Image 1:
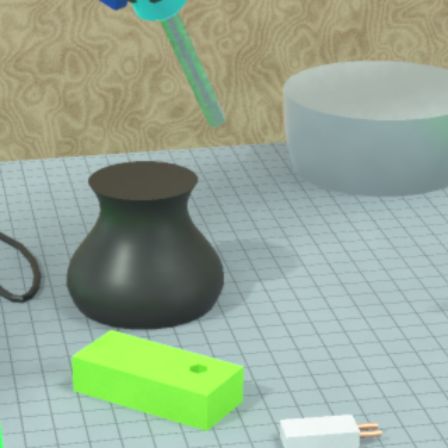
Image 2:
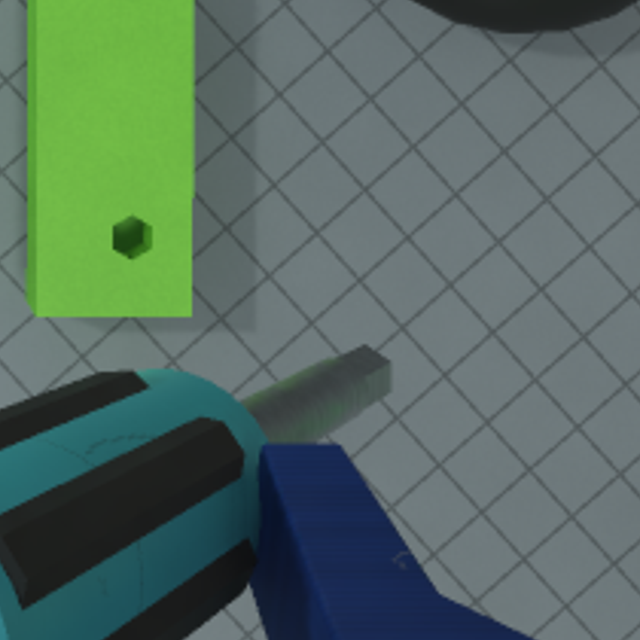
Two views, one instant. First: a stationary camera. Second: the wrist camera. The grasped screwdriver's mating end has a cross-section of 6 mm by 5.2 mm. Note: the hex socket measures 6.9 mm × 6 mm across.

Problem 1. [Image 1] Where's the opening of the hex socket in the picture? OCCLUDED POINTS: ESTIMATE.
(198, 368)

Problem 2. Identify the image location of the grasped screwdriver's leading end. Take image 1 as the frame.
(217, 121)

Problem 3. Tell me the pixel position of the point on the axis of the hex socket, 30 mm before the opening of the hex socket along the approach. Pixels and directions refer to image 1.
(197, 287)

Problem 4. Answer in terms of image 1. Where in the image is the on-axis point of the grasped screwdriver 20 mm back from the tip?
(197, 76)

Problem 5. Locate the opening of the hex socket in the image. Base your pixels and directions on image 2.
(132, 237)

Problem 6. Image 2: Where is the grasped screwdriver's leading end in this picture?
(365, 373)

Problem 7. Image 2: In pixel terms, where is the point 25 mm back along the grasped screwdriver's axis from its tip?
(287, 417)

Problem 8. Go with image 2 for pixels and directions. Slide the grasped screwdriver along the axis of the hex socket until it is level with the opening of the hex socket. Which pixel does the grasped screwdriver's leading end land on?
(190, 251)

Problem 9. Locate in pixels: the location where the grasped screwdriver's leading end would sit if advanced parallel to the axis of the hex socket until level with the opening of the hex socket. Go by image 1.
(217, 359)

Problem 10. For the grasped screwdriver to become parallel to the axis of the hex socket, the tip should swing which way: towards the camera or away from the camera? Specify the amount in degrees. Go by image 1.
28 deg towards

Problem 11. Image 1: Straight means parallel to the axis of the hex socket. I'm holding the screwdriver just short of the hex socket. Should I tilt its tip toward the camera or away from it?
Toward the camera.

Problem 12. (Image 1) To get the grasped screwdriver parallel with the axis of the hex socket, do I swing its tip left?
yes

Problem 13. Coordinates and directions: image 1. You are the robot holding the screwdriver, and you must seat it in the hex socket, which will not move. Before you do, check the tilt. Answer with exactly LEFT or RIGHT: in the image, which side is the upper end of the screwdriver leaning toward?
LEFT

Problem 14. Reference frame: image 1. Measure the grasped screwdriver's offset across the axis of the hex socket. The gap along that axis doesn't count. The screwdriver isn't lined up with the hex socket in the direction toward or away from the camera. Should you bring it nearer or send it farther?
Nearer
